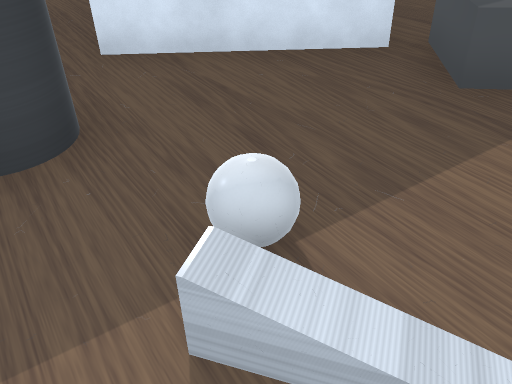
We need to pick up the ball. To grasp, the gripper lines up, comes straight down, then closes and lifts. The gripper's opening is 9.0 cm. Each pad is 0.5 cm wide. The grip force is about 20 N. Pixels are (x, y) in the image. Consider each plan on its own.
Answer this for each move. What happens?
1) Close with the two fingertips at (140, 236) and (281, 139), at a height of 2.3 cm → It slips out as the fingers close.
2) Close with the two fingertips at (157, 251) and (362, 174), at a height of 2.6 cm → It slips out as the fingers close.
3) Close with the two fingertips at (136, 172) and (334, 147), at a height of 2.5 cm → The fingers miss it, and close on air.
